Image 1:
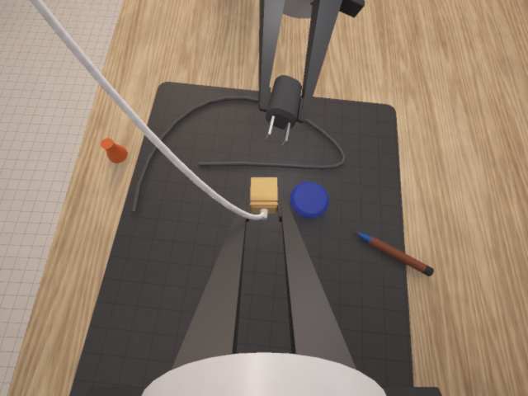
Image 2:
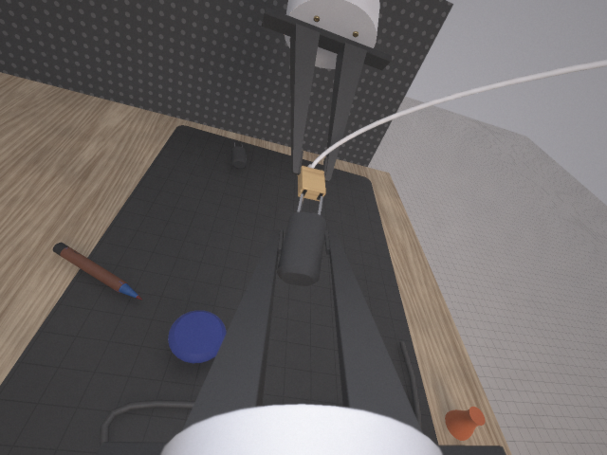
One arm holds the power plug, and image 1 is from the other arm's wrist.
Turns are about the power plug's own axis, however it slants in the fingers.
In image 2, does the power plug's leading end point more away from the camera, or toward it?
Away
